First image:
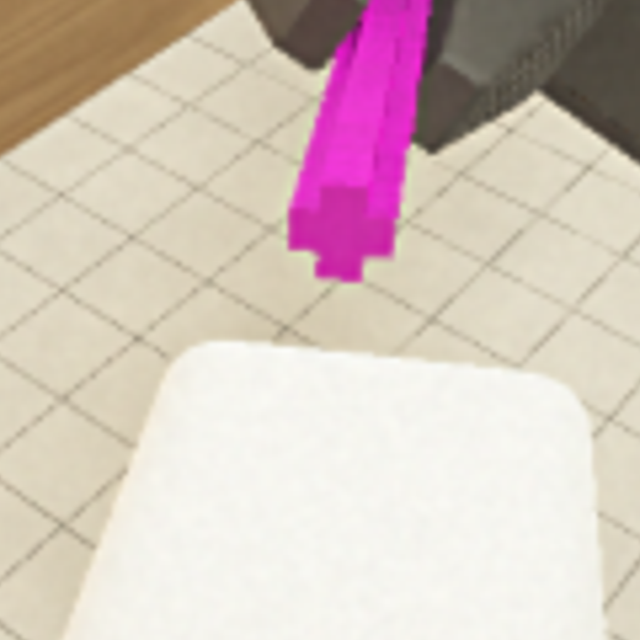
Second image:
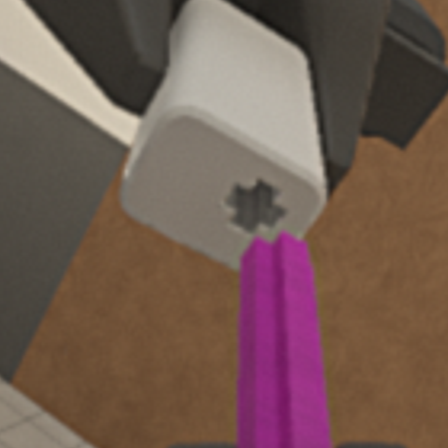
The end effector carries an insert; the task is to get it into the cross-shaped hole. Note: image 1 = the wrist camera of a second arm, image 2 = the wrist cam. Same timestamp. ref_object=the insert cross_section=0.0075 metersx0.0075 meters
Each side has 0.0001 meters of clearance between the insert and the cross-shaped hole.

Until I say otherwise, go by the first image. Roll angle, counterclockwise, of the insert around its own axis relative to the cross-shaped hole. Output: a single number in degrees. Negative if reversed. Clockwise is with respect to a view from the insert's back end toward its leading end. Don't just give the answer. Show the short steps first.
Across its leading end, its midline runs from (288, 228) to (394, 239)
Matched to the cross-shaped hole, that would run from (288, 228) to (394, 239)
So it's rolled about 0°
Answer: 0
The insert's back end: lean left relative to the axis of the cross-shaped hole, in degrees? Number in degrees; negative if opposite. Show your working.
Leading end at (340, 234)
30 mm back along its center line: (376, 76)
If it were straight, that would be at (377, 76)
The difference has a component of 0.4 px left
At about 11.4 px/mm, that's 0.4 / 11.4 = 0.0 mm
Its back end leans asin(0.0 / 30) = 0° that way
Answer: 0
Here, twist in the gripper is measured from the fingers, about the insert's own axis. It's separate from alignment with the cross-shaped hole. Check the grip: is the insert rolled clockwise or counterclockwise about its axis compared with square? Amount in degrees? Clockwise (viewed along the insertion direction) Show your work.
Across its leading end, its midline runs from (288, 228) to (394, 239)
Square in the fingers, that would run from (296, 204) to (384, 262)
So it's rolled about 31° clockwise
Answer: clockwise, 31°
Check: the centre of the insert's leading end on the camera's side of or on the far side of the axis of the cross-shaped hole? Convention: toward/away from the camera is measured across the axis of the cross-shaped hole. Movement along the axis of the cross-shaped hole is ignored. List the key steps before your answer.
The first image: leading end at (340, 234), cross-shaped hole at (301, 454)
The second image: leading end at (276, 260), cross-shaped hole at (254, 208)
Let g be the gap along the axis, d the offset away from the first image's camera, and s the offset to the right in the first image
s ≈ -0.6 mm
In the first image it looks 15.6 mm out along the axis: 0.61 g - 0.79 d - 0.01 s = 15.6
In the second image it looks 5.8 mm out along the axis: 0.49 g + 0.8 d - 0.35 s = 5.8
Solving: g = 19.3 mm, d = -4.8 mm
Answer: camera's side
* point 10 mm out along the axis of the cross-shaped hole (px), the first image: (321, 364)
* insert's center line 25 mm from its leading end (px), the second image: (282, 415)
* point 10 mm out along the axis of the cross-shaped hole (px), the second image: (254, 247)
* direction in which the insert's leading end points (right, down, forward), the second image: [-0.04, -0.62, 0.79]
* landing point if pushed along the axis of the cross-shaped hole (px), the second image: (273, 180)
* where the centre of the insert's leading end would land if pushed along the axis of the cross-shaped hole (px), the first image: (305, 388)
